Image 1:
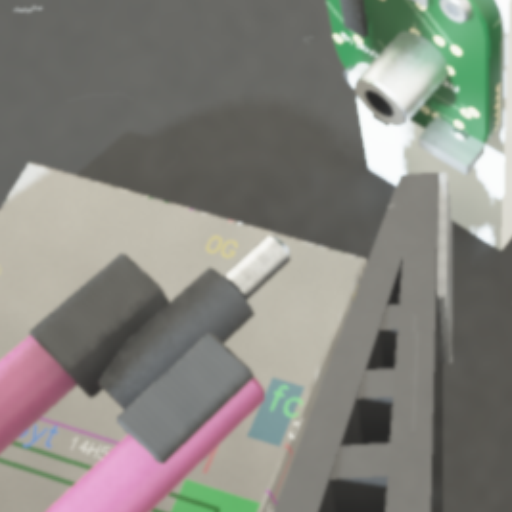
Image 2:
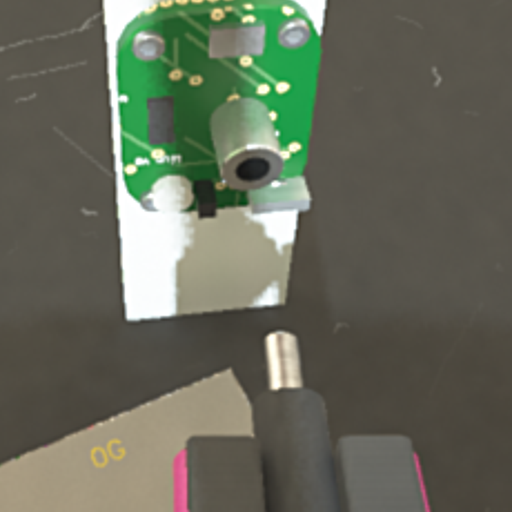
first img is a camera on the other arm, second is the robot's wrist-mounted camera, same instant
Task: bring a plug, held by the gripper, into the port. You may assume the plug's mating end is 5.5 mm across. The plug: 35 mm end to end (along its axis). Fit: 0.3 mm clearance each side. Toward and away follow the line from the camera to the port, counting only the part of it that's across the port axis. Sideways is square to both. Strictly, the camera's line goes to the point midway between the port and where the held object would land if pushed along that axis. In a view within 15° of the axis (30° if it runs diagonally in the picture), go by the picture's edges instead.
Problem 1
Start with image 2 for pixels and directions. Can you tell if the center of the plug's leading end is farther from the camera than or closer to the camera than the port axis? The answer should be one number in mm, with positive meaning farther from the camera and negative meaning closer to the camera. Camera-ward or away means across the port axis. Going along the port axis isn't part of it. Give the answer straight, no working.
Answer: 9.3
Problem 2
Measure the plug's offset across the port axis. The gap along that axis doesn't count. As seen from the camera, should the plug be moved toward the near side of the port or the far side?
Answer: near
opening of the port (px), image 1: (379, 103)
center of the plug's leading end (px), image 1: (282, 245)
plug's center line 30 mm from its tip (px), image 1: (137, 377)
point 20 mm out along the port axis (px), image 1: (301, 189)
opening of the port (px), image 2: (252, 169)
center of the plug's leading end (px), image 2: (279, 338)
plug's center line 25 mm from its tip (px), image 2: (299, 505)
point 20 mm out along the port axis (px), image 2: (278, 265)
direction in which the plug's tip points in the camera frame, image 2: [0.00, -0.66, 0.75]
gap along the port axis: 26.4 mm
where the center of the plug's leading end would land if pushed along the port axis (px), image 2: (246, 207)
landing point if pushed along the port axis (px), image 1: (381, 133)
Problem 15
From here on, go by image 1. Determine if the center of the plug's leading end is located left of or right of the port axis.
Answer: right
